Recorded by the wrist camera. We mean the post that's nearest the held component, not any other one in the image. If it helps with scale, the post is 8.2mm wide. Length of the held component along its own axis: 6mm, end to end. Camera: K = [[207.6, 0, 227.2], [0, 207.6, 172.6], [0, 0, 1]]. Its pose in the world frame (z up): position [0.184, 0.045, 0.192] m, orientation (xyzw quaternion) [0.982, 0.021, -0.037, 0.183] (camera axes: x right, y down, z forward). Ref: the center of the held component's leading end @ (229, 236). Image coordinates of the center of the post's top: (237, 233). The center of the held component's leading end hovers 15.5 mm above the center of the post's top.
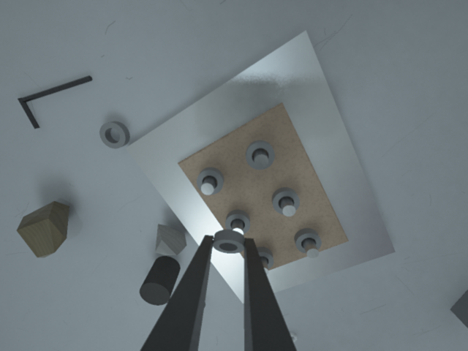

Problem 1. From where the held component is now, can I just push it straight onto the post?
Not yet. Swing the held component's back end 24.8° closer to the camera, pivoting on its leading end. Move the held component 5 mm right and 9 mm farther from the camera. Then guide it straight on.
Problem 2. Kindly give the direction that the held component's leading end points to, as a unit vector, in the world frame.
[0.01, 0.42, -0.91]
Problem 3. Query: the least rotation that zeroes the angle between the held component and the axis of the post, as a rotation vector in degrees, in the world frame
[-25, 0, 0]
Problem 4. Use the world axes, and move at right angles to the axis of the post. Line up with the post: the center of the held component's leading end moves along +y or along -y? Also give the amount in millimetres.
9 mm -y
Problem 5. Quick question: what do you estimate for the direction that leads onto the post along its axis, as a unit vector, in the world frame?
[0.00, 0.00, -1.00]
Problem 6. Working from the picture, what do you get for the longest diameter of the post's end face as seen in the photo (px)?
12
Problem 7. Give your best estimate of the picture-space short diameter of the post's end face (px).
10
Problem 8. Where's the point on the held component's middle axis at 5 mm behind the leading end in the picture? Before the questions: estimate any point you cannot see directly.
(228, 244)
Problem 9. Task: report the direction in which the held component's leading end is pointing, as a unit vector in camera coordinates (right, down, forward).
[0.09, -0.72, 0.69]
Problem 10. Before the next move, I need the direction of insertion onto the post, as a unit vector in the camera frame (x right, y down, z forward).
[0.08, -0.36, 0.93]
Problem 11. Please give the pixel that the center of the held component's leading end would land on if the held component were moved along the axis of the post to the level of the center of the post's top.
(230, 221)
